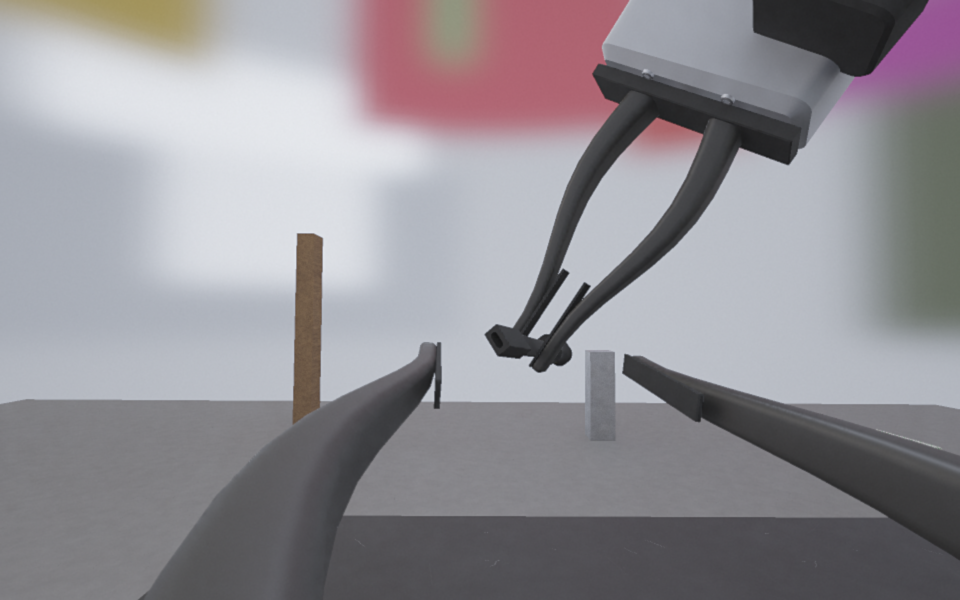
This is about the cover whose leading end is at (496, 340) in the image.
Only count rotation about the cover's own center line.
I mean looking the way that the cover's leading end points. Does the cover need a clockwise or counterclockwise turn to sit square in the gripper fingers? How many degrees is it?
clockwise, 18°
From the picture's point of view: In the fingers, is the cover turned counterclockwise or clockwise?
clockwise
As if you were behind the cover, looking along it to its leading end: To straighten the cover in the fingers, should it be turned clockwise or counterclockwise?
clockwise
